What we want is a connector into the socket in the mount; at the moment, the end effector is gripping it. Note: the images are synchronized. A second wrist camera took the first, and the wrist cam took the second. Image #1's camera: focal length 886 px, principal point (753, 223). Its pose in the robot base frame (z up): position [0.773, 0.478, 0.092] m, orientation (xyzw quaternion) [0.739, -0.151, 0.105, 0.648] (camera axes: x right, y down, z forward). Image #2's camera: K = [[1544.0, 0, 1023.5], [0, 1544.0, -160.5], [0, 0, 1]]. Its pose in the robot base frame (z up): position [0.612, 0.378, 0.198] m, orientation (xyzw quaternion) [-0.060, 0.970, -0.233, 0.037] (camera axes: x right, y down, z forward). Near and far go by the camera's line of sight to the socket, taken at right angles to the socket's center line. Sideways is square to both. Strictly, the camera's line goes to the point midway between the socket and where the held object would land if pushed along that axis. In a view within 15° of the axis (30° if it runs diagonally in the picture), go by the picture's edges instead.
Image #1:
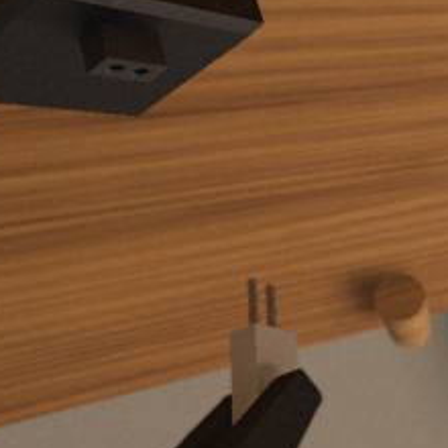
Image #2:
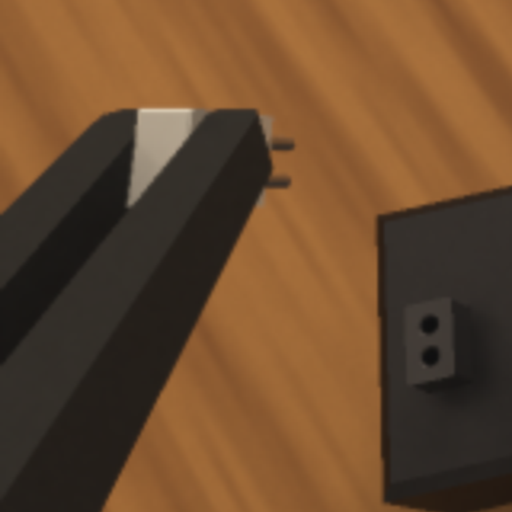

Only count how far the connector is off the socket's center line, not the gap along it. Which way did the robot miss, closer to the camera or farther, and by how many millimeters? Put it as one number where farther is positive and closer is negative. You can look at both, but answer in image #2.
+6.7 mm
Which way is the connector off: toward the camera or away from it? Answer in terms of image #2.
Away from the camera, 6.7 mm.
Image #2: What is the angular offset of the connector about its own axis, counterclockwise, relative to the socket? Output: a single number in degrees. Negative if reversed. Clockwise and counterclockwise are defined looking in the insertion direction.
-12.6
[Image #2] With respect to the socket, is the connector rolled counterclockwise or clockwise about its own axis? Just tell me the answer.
clockwise
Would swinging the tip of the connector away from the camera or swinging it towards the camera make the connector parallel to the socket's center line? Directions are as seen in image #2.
towards
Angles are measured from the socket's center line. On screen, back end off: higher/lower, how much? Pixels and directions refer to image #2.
Lower, 11.9°
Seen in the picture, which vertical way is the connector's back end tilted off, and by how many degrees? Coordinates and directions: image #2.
Down, 11.9°
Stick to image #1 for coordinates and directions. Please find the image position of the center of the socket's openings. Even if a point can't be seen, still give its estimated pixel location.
(128, 70)
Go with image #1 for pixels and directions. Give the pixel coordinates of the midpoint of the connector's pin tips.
(261, 282)
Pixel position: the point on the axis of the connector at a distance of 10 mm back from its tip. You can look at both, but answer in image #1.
(264, 344)
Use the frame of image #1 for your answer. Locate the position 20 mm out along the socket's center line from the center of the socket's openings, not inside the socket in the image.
(163, 195)
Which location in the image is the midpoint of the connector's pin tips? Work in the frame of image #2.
(286, 163)
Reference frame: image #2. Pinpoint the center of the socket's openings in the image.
(429, 340)
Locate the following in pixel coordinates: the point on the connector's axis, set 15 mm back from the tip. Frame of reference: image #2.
(205, 159)
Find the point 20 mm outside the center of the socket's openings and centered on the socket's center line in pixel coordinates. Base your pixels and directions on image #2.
(352, 307)
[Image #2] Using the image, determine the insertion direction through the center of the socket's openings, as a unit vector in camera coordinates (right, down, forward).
[0.04, 0.46, 0.89]
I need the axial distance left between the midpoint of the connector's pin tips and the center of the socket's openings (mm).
34.4
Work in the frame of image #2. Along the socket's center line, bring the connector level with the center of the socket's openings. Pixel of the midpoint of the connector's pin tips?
(425, 243)
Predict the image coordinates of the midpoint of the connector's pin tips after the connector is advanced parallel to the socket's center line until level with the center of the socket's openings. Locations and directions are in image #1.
(202, 80)
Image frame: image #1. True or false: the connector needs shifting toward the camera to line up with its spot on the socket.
True
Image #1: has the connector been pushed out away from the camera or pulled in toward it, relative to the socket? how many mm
pushed out away from the camera, 6.6 mm
